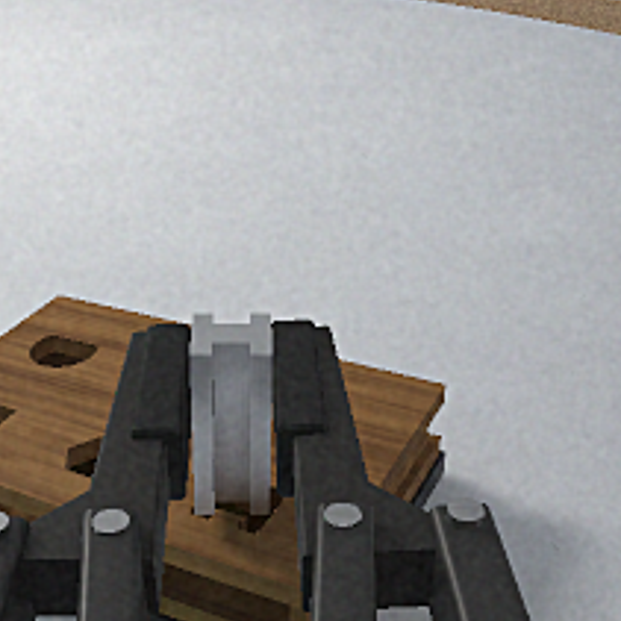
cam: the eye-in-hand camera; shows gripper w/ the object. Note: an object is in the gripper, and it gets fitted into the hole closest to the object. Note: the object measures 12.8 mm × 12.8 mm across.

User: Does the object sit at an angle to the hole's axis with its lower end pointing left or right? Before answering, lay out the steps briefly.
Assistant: Lower end at [232, 491]
30 mm back along its center line: [231, 345]
If it were straight, that would be at [224, 344]
The difference has a component of 6.6 px right
At about 6.23 px/mm, that's 6.6 / 6.23 = 1.1 mm
Its upper end leans asin(1.1 / 30) = 2° that way, so its lower end points left
So: Left
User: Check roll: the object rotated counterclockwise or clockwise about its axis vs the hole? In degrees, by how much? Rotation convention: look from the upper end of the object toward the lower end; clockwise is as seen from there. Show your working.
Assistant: Across its lower end, its midline runs from [196, 491] to [268, 491]
Matched to the hole, that would run from [200, 480] to [264, 502]
So it's rolled about 28° counterclockwise
So: 28° counterclockwise
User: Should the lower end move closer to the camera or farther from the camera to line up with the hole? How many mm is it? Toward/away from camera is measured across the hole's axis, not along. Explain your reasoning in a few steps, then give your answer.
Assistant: Lower end at [232, 491], hole at [240, 501]
Gap along the axis ≈ 3.3 mm
Pushed straight in, it lands at [233, 505]
Its miss has a component of 3.5 px closer to the camera
Scale that way ≈ 3.47 px/mm
Offset = 3.5 / 3.47 = 1.0 mm
So: 1.0 mm farther
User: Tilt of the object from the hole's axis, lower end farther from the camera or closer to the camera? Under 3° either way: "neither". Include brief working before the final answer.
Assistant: If it were straight, the object would be seen about 52° from end-on
It's seen about 51° from end-on
Its upper end leans 52 - 51 = 1° closer to the camera, so its lower end points farther from the camera
So: neither
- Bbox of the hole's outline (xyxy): [192, 474, 287, 531]
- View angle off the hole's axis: 51°
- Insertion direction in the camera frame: [0.03, 0.84, 0.54]
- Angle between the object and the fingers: 89°
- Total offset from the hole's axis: 1.7 mm
